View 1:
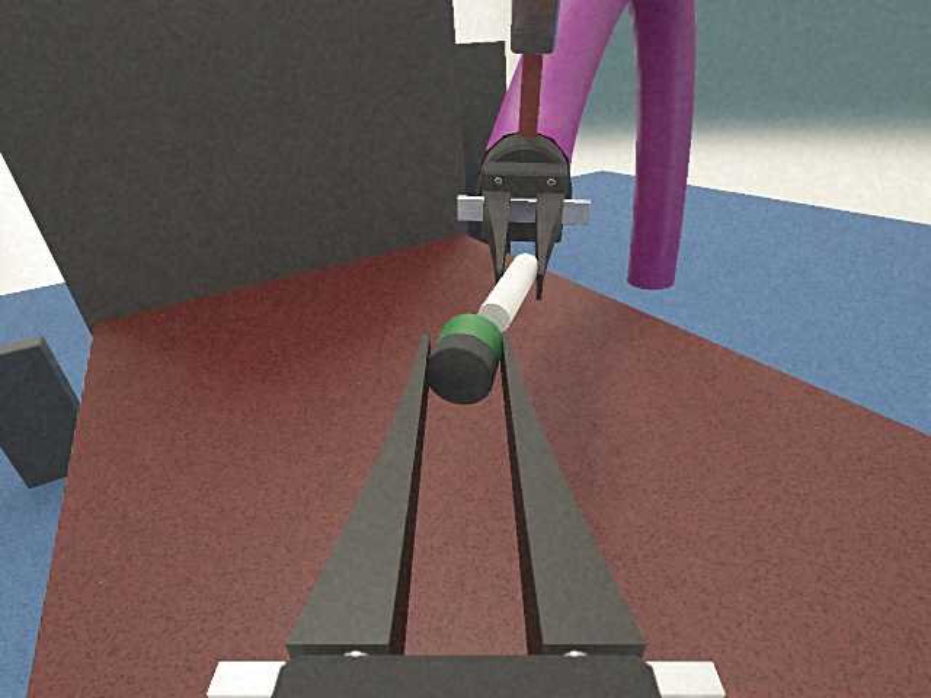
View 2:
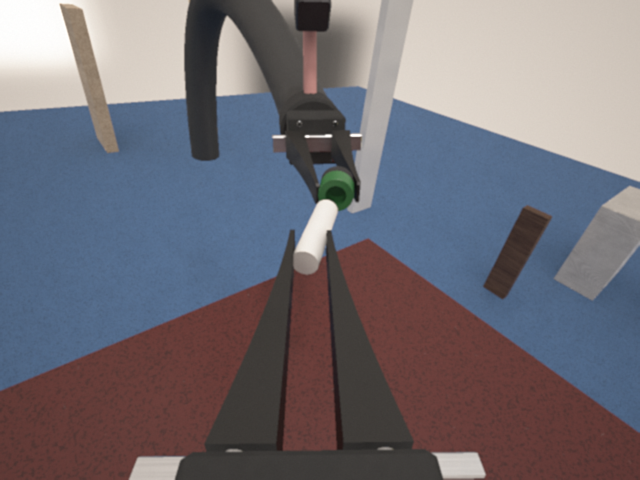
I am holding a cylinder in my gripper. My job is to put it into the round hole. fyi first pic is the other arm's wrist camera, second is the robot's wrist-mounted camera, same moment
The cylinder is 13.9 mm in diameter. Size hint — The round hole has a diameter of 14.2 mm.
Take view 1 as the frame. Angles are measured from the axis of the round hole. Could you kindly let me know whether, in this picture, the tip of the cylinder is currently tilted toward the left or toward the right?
The tip is tilted toward the left.
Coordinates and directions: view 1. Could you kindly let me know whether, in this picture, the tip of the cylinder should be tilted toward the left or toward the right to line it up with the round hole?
The tip should be tilted toward the right.
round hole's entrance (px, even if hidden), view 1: (472, 341)
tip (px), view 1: (493, 318)
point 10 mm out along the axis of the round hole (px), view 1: (477, 328)
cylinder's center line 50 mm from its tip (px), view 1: (522, 272)
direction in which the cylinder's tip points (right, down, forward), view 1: [-0.33, 0.51, -0.80]
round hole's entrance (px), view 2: (335, 195)
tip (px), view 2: (326, 209)
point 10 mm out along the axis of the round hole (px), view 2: (335, 202)
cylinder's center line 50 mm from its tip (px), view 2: (307, 255)
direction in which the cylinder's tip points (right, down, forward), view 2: [0.21, -0.53, 0.82]
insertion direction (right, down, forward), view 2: [0.09, -0.54, 0.84]
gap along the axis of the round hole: 19.9 mm
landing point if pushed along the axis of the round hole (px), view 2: (328, 196)
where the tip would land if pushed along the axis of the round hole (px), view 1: (484, 343)
